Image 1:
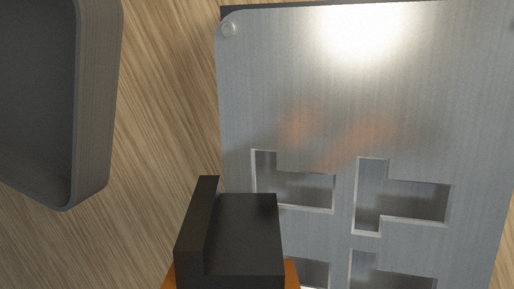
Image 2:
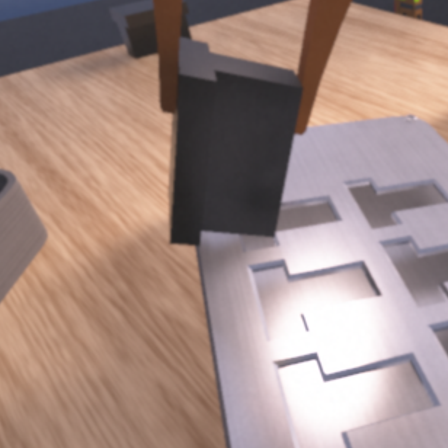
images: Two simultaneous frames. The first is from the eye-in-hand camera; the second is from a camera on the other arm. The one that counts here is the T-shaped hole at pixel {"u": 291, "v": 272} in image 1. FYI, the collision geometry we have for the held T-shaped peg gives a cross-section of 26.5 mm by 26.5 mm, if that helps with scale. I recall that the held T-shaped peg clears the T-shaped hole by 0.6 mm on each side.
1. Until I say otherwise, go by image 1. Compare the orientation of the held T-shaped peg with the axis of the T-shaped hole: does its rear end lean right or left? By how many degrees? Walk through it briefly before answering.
Tip at (238, 208)
30 mm back along its center line: (233, 266)
If it were straight, that would be at (203, 263)
The difference has a component of 28.6 px right
At about 3.59 px/mm, that's 28.6 / 3.59 = 8.0 mm
Its rear end leans asin(8.0 / 30) = 15° that way, so its tip points left
=> Right, 15°

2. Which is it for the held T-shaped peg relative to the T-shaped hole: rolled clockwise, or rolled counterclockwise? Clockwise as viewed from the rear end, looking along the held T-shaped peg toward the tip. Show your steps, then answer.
Across its tip, its midline runs from (201, 208) to (275, 208)
Matched to the T-shaped hole, that would run from (202, 209) to (275, 207)
So it's rolled about 2° clockwise
=> Clockwise

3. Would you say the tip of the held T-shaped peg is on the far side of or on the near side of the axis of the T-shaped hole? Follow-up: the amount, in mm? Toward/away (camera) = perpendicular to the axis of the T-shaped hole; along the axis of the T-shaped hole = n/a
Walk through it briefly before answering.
Image 1: tip at (238, 208), T-shaped hole at (291, 272)
Image 2: tip at (222, 220), T-shaped hole at (316, 288)
Let g be the gap along the axis, d the offset away from image 1's camera, and s the offset to the right in image 1
s ≈ -27.2 mm
In image 1 it looks -14.8 mm out along the axis: 0.67 g + 0.74 d + 0.11 s = -14.8
In image 2 it looks 20.2 mm out along the axis: 0.78 g - 0.62 d - 0.1 s = 20.2
Solving: g = 5.7 mm, d = -21.1 mm
=> Near side, 21.1 mm

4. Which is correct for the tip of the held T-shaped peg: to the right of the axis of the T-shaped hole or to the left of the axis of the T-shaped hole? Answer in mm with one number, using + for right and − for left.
-27.2

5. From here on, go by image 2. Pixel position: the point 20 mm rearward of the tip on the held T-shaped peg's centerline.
(230, 150)

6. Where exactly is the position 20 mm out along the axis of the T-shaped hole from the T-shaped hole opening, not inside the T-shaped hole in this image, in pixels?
(309, 218)

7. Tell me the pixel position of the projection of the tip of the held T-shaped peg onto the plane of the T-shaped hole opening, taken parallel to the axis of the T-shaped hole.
(225, 238)

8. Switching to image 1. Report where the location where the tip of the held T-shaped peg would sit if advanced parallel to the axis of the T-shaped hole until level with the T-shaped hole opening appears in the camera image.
(243, 200)

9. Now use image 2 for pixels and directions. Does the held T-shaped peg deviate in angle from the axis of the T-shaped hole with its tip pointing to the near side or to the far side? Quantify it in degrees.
Near side, 1°
